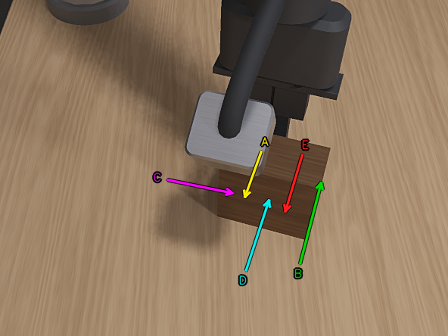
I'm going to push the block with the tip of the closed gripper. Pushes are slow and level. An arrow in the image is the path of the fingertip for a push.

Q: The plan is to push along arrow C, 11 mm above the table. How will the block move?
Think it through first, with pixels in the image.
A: The push goes from (167, 179) to (232, 193).
In the image, it goes mostly right.
The center of mass is at (271, 183). Projected to the push's height, it's at (269, 200).
The push's line passes through the center of mass.
Pushing right, through the center of mass, slides it with almost no turn.
Answer: It slides along with almost no turn.
